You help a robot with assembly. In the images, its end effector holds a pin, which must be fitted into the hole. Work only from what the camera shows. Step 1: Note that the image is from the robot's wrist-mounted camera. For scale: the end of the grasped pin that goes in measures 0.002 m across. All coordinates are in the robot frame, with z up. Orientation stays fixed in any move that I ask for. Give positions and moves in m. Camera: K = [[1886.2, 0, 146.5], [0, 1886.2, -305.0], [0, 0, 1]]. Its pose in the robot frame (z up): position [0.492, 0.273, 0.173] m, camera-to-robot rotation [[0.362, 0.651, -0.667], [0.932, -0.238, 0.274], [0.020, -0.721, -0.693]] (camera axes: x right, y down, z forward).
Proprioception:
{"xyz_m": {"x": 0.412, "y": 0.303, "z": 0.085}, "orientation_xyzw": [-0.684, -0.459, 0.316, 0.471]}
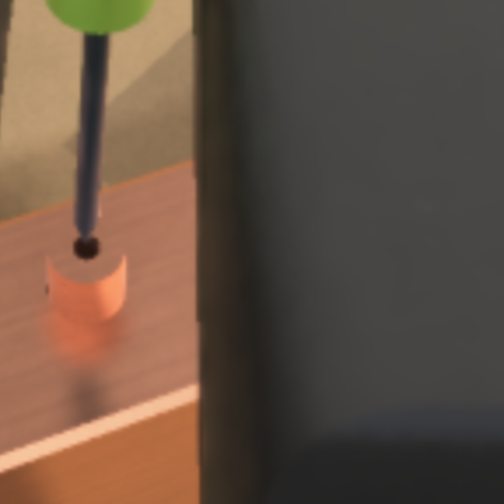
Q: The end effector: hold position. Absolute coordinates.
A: {"x": 0.412, "y": 0.303, "z": 0.085}
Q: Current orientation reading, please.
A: [-0.684, -0.459, 0.316, 0.471]
